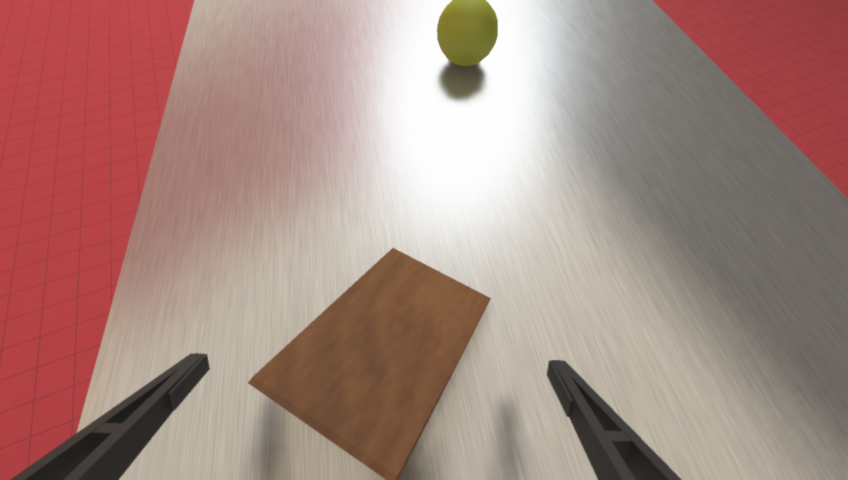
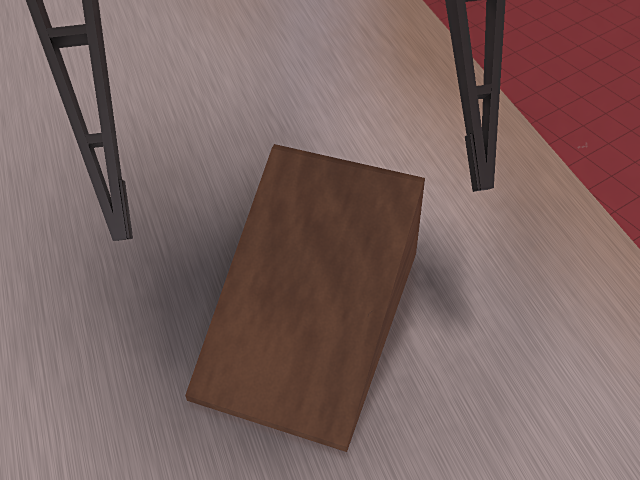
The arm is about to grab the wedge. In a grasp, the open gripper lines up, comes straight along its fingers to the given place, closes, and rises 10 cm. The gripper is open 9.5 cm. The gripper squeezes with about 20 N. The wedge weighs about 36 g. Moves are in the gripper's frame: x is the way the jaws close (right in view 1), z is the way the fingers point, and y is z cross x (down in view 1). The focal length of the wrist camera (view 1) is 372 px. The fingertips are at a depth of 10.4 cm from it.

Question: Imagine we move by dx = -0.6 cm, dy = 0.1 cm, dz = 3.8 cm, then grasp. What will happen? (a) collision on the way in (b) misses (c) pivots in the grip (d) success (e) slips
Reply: d
